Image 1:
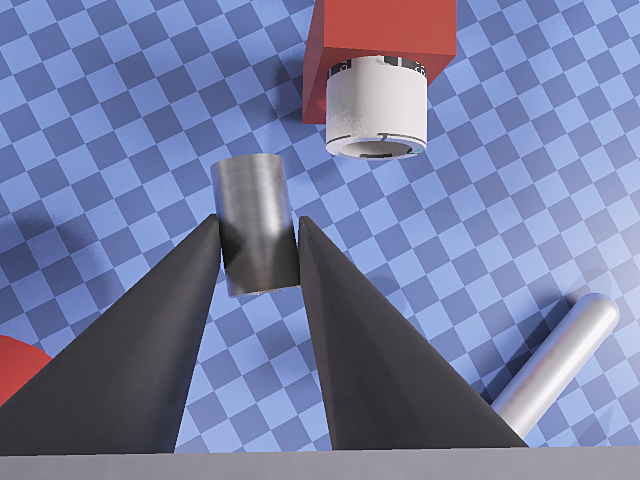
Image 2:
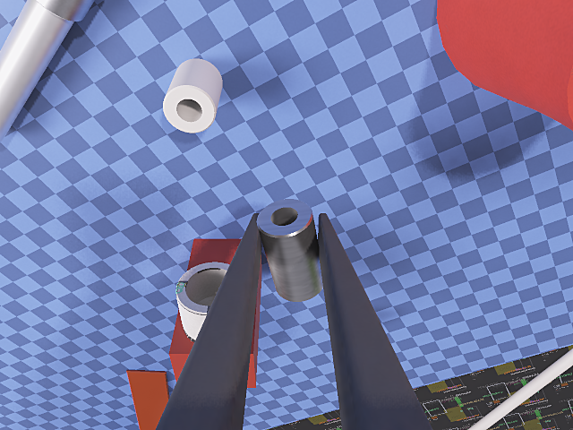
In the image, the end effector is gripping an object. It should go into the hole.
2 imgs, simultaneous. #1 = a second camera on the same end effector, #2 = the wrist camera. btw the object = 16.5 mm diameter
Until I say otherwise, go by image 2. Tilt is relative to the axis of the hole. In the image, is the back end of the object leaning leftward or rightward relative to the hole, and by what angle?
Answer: Leftward, 10°
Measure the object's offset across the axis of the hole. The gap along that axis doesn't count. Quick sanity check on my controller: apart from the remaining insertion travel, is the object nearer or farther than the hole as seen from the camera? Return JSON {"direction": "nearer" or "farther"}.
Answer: {"direction": "nearer"}
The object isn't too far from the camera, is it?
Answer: No, it isn't.
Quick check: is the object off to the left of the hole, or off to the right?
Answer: It's off to the right.
